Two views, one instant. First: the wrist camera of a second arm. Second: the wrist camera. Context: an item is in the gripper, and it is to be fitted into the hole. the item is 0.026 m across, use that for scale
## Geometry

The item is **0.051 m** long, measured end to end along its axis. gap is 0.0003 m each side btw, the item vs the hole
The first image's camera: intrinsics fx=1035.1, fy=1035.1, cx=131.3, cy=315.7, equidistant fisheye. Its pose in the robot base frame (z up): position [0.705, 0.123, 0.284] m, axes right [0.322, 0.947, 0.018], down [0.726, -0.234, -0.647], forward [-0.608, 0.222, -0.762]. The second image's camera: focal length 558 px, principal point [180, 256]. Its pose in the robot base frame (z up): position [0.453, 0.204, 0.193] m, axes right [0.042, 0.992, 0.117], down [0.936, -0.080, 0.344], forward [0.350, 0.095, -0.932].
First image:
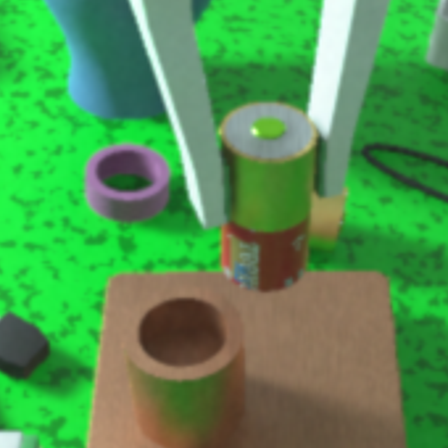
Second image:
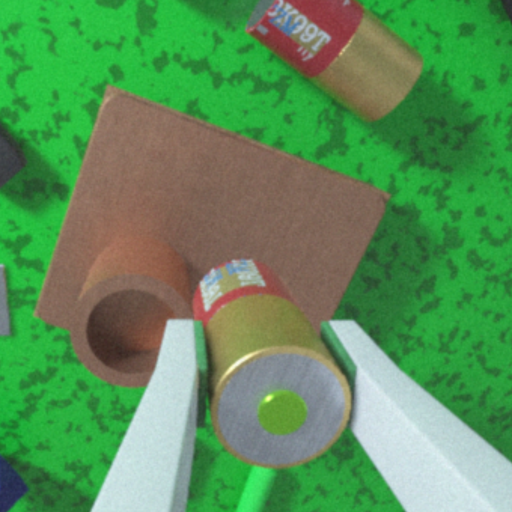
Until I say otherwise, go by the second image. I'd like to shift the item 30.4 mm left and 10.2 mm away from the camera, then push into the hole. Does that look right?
Yes. It's already straight, so go ahead.
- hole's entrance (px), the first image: [182, 331]
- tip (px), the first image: [264, 261]
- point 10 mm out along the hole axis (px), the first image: [180, 309]
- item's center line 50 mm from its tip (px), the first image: [268, 130]
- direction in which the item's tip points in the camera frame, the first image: [0.06, 0.66, 0.75]
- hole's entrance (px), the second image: [132, 332]
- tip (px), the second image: [241, 304]
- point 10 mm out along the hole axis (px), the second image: [130, 349]
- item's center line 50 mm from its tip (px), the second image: [281, 410]
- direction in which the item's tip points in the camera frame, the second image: [-0.04, -0.30, 0.95]
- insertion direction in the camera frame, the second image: [-0.01, -0.31, 0.95]
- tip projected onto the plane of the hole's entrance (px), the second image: [238, 294]
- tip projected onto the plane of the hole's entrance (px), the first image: [264, 277]
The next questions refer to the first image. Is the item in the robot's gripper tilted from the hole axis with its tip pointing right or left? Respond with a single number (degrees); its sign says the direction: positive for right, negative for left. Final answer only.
-2
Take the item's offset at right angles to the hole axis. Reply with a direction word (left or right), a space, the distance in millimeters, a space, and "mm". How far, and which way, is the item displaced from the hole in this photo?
right 25.0 mm
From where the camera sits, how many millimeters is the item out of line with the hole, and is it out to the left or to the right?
25.0 mm, to the right
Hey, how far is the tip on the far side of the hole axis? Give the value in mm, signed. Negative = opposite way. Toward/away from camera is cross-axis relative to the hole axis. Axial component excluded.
+20.1
